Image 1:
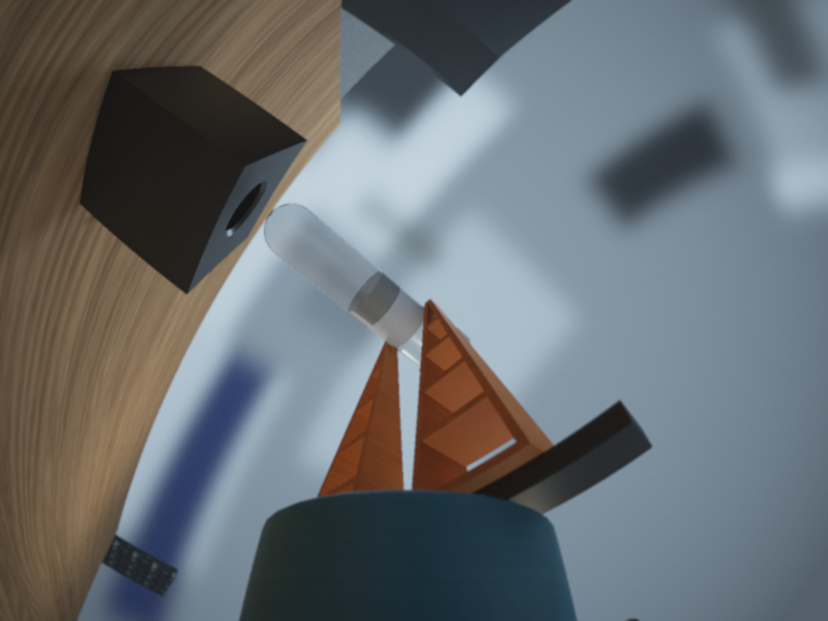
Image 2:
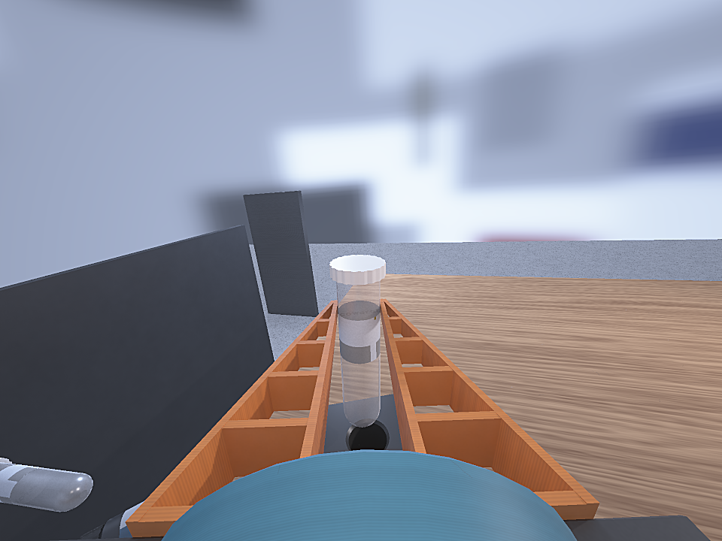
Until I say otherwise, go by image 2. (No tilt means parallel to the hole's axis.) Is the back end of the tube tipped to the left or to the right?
right
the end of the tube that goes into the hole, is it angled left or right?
left
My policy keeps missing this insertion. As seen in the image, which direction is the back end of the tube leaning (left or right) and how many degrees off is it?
Right, 3 degrees
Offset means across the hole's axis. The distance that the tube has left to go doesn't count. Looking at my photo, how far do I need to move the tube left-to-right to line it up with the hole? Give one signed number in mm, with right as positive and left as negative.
+2.4 mm
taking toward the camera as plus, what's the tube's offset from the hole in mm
-5.4 mm
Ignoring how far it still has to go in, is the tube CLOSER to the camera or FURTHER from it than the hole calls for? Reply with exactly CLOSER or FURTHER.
FURTHER
